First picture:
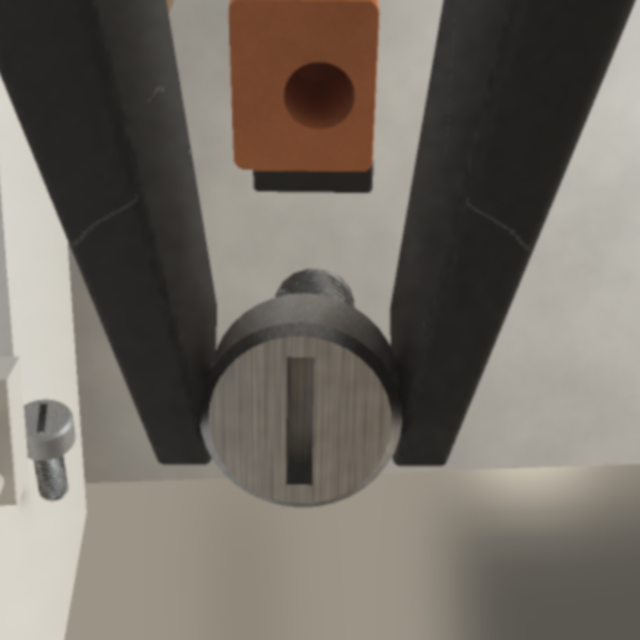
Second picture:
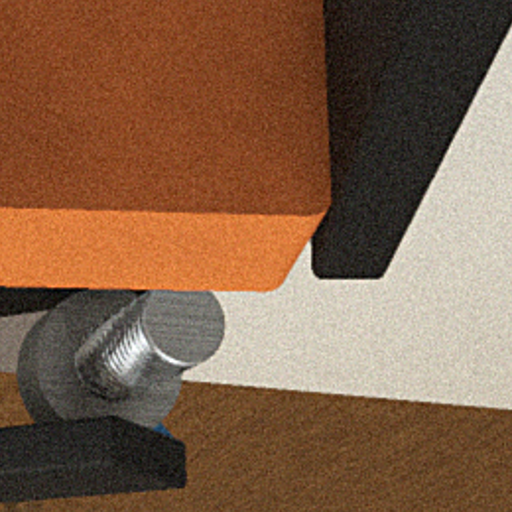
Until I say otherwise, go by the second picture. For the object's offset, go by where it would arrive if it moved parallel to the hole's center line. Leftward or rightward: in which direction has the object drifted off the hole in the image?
Rightward
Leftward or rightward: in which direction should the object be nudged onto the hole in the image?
Leftward
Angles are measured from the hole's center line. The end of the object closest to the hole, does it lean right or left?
It leans right.
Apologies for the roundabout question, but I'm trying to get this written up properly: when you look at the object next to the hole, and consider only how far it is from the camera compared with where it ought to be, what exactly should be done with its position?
Move it closer to the camera
